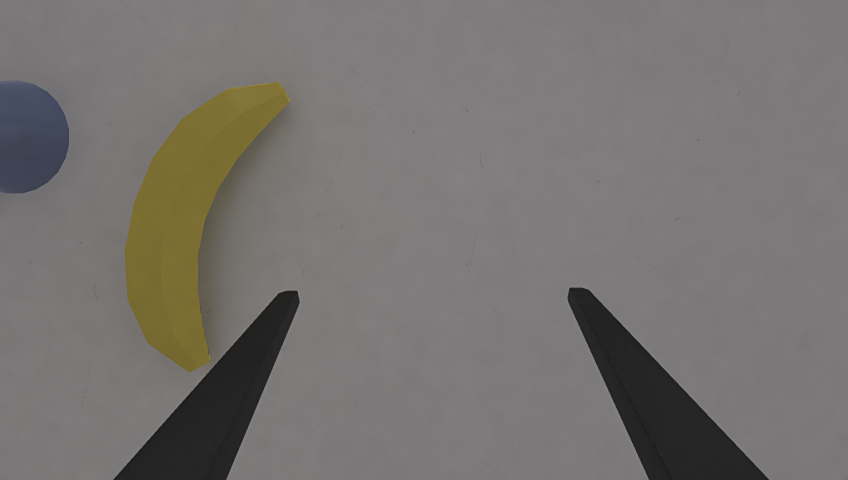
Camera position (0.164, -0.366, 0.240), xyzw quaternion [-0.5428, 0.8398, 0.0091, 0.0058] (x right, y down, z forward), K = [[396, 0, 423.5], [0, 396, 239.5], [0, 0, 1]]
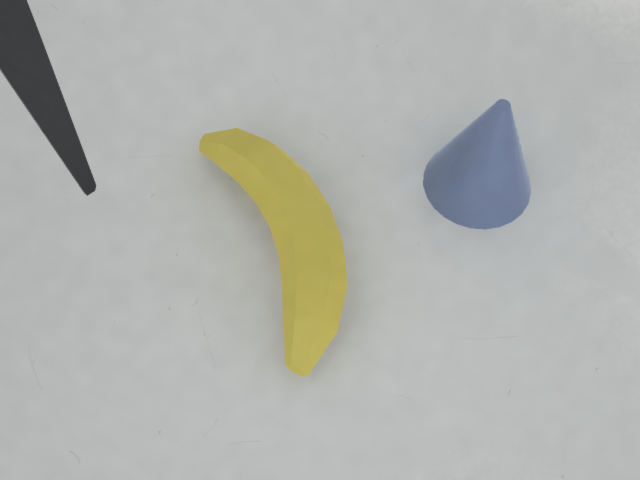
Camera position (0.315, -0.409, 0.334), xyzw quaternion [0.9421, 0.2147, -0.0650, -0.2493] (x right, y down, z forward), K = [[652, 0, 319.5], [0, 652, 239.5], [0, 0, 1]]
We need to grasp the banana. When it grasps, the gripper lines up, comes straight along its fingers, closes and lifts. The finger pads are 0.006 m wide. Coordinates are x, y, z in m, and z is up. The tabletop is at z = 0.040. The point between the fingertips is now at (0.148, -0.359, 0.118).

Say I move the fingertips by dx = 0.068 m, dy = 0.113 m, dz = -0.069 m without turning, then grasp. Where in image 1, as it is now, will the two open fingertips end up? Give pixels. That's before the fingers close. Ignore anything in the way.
(79, 242) and (247, 240)

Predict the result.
It's held firmly, and lifts cleanly.
